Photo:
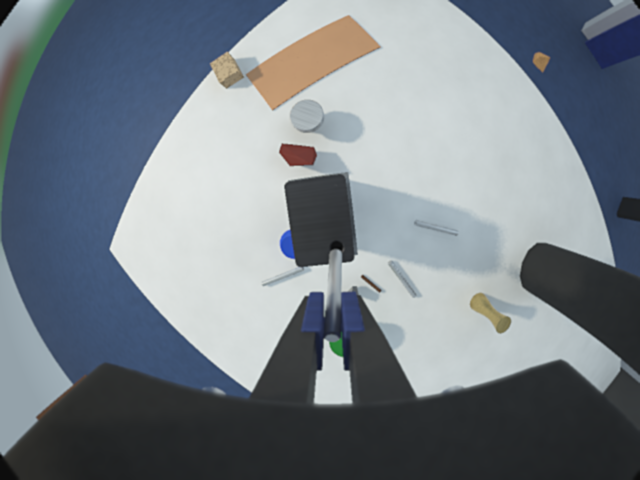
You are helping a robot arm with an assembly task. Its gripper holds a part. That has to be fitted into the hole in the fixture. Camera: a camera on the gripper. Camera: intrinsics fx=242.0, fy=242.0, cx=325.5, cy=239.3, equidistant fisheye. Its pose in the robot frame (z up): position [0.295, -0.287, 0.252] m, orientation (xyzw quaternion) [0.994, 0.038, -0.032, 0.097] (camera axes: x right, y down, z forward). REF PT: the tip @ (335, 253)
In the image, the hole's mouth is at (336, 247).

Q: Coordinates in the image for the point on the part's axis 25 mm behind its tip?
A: (334, 285)

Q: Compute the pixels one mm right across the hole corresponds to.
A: 1.7

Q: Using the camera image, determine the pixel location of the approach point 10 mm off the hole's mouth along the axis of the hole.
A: (336, 251)

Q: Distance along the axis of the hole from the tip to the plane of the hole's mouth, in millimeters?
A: Can't tell exactly when looking along the axis: roughly 5 to 20 mm. A side view would settle it.

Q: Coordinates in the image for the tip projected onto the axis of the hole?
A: (336, 253)

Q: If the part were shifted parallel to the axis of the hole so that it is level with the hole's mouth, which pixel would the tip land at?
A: (336, 247)

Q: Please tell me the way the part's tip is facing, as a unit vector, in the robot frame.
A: [-0.03, 0.35, -0.94]

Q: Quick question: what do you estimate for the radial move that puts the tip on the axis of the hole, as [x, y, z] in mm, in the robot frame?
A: [0.2, 0.1, 0.0]

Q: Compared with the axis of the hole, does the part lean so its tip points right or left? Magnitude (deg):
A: 1 deg left

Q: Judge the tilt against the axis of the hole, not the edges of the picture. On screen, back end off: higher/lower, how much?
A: Lower, 21°

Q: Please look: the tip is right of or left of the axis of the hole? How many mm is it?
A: 0.2 mm left
